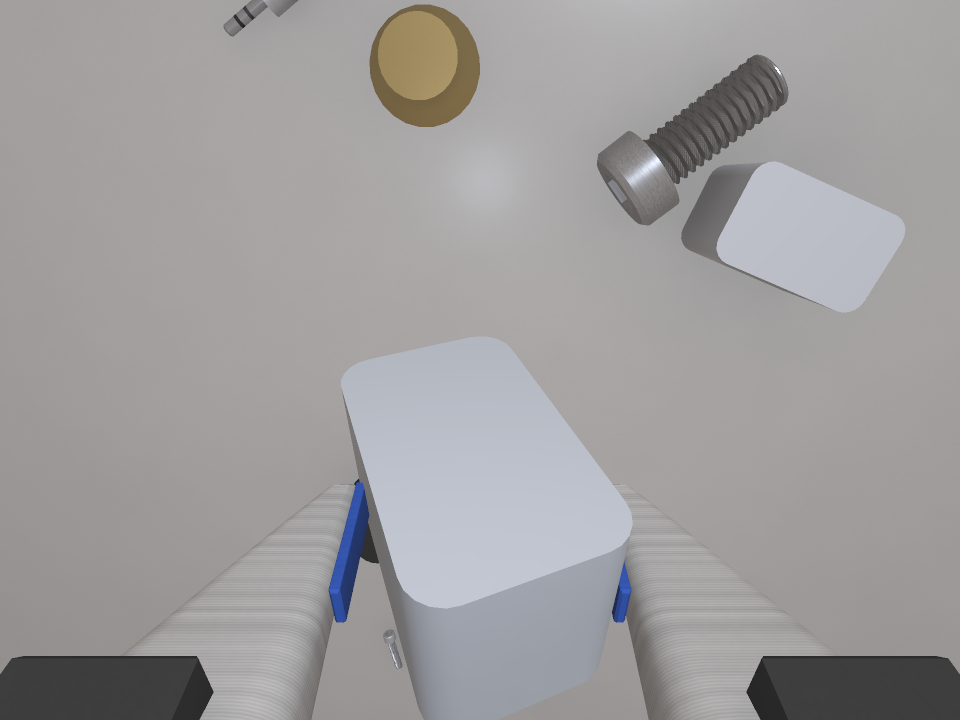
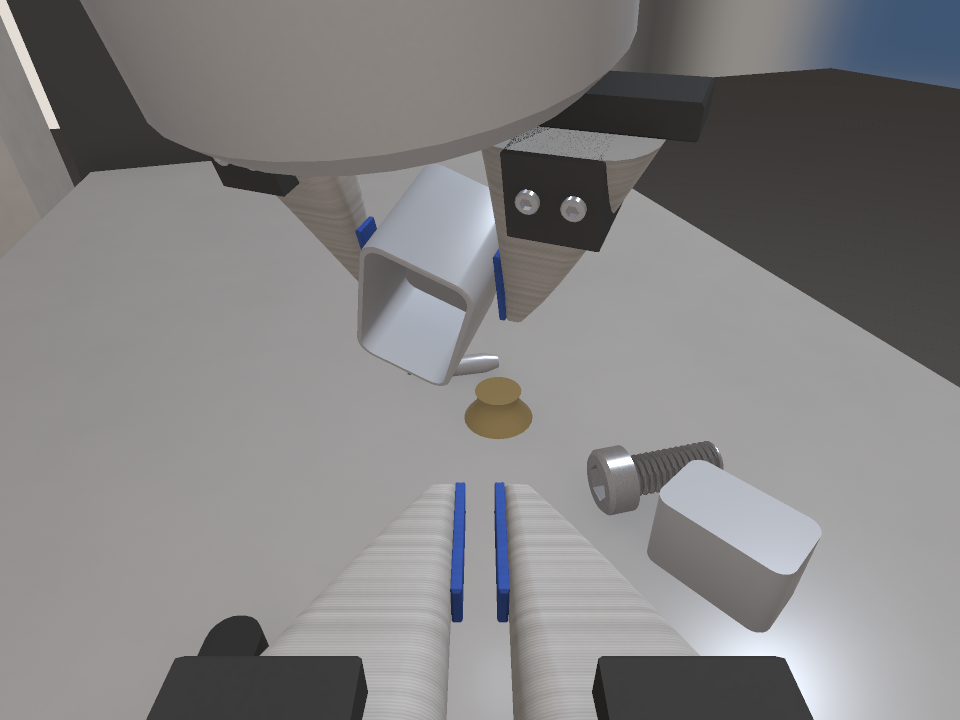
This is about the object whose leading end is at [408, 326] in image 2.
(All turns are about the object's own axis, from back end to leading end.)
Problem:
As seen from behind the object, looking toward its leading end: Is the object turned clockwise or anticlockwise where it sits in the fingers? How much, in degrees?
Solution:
anticlockwise, 20.9°

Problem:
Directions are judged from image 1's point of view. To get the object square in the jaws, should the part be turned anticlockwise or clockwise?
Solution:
clockwise

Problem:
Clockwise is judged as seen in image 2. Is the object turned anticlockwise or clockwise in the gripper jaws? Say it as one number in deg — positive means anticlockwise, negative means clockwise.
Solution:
-20.9

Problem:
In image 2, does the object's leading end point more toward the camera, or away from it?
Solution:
toward

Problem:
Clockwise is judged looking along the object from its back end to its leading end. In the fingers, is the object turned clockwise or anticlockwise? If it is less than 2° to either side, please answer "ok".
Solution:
anticlockwise
